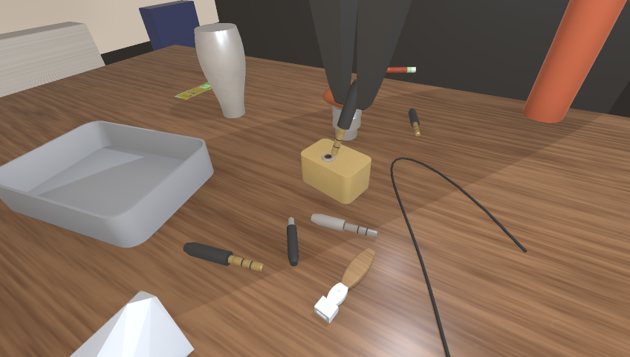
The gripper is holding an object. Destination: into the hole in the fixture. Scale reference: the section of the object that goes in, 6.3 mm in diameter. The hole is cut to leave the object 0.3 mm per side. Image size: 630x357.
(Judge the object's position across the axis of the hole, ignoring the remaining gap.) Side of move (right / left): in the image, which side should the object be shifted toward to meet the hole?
Left
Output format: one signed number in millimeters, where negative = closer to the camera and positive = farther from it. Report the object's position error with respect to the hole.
-11.8
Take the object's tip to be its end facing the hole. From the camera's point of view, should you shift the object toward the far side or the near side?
The far side
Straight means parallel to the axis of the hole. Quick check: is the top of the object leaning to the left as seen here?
No.
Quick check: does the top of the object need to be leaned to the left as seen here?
Yes.
